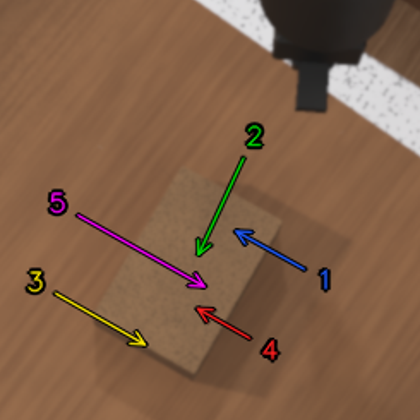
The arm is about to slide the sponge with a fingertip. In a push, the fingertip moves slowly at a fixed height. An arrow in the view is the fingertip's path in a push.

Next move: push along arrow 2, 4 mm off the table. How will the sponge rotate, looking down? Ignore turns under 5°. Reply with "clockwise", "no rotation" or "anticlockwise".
no rotation
